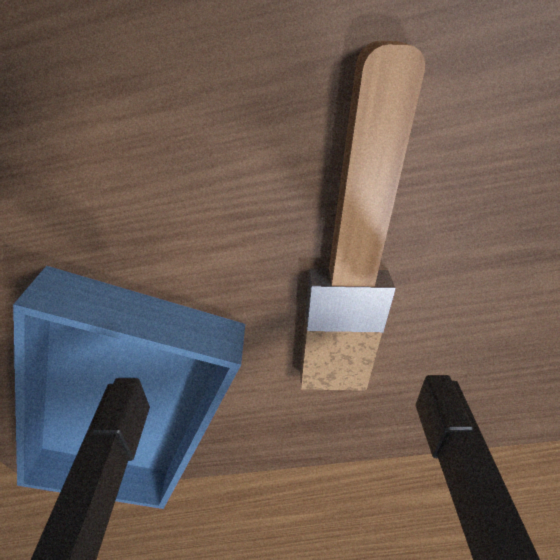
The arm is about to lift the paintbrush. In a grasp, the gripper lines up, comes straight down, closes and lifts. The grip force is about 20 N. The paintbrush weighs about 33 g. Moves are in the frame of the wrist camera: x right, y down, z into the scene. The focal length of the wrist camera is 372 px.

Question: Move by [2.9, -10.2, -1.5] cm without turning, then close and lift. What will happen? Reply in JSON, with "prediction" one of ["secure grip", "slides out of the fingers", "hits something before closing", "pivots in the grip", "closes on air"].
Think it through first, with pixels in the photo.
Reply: Open fingertips: [224, 62] and [535, 59]
Their height above the table: 0.8 cm
Way in: clear.
The fingers overlap it by 0.4 cm from their tips.
Width at the pads: 1.7 cm
Once gripped, the pads press on it head-on.
Weight: about 33 g
Center of mass: [350, 282], 8.3 cm horizontally from the middle of where it's gripped
The pads can hold that.
Answer: {"prediction": "secure grip"}
